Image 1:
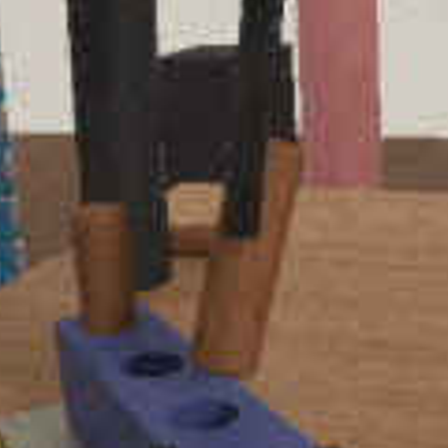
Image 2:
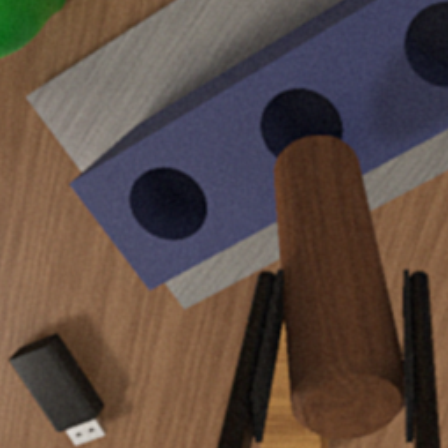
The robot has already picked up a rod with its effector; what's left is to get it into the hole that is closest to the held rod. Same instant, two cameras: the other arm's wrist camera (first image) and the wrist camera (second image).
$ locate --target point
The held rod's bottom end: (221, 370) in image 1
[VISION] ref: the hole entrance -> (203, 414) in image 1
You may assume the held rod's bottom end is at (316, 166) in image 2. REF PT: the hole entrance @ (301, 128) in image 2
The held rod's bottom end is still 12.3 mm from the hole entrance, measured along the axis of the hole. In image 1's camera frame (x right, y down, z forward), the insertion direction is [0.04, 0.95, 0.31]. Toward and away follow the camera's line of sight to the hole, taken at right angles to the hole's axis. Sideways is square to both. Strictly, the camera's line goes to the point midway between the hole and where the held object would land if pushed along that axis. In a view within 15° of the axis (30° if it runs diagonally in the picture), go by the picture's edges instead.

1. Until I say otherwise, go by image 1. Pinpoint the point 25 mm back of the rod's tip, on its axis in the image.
(237, 294)

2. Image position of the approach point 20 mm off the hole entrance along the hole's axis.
(198, 356)

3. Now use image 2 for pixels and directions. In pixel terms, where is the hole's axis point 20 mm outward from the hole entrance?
(286, 155)

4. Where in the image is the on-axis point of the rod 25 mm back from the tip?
(325, 230)

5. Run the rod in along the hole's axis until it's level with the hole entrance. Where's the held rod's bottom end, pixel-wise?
(324, 149)

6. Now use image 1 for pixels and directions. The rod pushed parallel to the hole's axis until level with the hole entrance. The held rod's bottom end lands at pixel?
(223, 405)

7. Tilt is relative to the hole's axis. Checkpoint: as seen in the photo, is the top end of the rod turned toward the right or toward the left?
right

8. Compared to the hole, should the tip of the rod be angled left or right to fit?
Right.

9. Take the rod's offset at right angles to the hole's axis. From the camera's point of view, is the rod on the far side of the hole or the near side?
The far side

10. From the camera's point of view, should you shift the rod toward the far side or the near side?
The near side

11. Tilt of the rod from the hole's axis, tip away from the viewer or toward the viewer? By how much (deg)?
12 deg toward

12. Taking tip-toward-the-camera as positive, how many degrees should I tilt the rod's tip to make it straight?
-12 degrees

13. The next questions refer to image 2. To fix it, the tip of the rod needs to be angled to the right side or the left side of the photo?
It needs to be angled to the right side.

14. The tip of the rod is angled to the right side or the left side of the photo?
It is angled to the left side.
